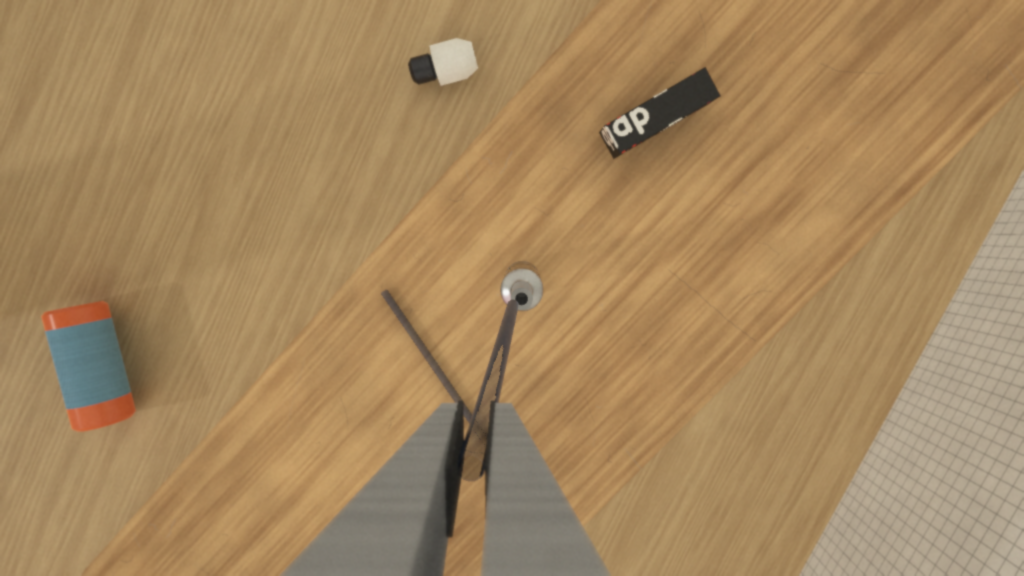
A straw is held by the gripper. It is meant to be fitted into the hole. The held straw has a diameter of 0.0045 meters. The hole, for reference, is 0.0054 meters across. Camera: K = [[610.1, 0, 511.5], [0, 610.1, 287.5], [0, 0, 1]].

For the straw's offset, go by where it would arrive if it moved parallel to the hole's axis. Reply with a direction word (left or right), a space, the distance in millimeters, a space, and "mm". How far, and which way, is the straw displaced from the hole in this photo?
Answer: left 3.3 mm
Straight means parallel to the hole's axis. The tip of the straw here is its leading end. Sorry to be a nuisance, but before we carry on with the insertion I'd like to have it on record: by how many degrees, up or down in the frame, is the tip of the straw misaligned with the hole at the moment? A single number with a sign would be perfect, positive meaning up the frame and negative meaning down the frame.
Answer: +3°
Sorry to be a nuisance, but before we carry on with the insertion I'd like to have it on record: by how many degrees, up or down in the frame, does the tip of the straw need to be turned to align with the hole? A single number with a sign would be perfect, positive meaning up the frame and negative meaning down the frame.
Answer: -3°
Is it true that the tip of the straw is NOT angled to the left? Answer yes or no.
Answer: yes
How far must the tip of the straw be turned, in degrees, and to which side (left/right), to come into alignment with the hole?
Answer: 2 degrees, left
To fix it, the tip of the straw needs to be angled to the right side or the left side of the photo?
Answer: It needs to be angled to the left side.
